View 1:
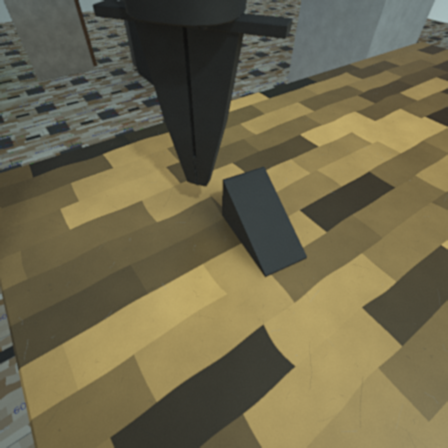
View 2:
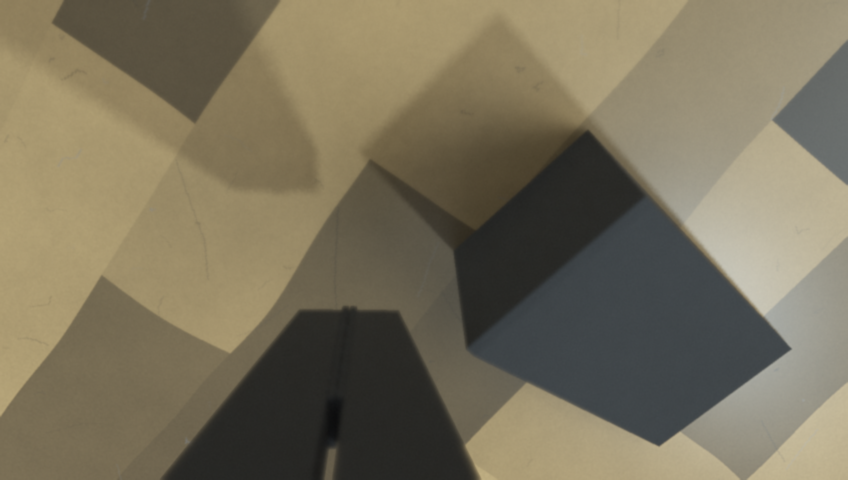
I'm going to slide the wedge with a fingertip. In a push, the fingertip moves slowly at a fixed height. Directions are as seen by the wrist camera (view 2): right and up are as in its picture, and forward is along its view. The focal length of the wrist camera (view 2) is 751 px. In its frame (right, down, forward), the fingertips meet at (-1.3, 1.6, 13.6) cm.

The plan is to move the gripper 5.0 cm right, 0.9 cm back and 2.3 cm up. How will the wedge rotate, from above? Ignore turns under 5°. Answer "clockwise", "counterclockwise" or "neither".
clockwise

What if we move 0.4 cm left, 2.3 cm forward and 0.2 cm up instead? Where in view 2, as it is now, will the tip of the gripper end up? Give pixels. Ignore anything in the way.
(344, 304)
